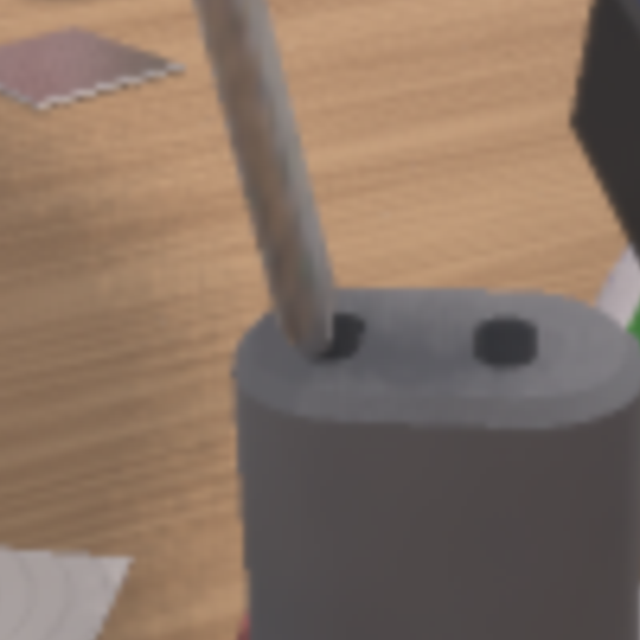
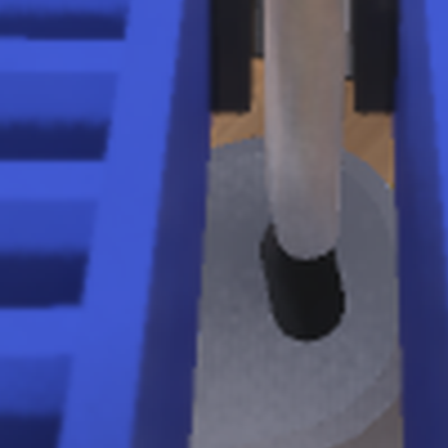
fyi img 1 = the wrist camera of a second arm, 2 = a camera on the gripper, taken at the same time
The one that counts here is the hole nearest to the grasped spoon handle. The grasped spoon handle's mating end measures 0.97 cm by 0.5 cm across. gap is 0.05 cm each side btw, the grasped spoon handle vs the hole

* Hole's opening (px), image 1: (331, 336)
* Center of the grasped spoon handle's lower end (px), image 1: (315, 339)
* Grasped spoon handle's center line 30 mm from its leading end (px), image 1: (245, 62)
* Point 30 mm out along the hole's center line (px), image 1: (317, 44)
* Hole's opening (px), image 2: (302, 276)
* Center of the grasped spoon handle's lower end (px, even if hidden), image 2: (301, 223)
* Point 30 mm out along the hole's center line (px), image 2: (258, 185)
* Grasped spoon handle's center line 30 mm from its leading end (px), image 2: (304, 51)
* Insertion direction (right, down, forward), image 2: [0.04, 0.45, 0.89]
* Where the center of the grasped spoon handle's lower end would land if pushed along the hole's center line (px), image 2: (303, 227)
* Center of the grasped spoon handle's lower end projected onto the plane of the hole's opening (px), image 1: (316, 354)
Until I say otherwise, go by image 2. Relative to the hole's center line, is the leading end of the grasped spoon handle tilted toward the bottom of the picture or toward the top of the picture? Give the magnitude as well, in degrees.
Down, 10°
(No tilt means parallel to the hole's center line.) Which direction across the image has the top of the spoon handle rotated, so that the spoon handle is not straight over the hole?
Right
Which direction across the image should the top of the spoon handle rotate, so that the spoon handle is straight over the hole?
Left
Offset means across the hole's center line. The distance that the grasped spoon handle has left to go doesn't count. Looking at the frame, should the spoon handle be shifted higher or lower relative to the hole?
Lower
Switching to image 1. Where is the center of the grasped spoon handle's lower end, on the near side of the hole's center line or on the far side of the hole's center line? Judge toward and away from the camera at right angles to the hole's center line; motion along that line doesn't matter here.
Near side
